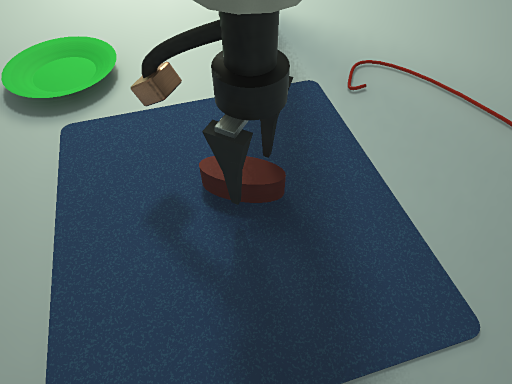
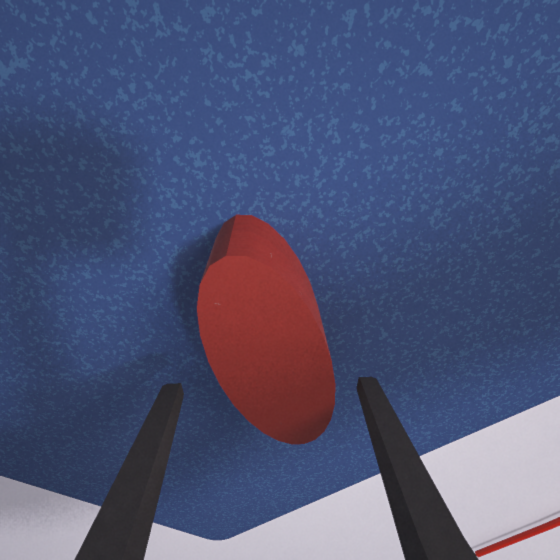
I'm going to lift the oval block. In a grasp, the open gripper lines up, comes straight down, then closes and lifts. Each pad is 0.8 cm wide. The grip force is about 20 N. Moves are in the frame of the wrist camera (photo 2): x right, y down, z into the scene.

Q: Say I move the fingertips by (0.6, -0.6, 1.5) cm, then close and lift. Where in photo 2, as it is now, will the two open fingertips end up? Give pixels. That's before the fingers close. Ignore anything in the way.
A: (208, 361) and (362, 356)

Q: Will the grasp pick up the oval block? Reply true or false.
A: true
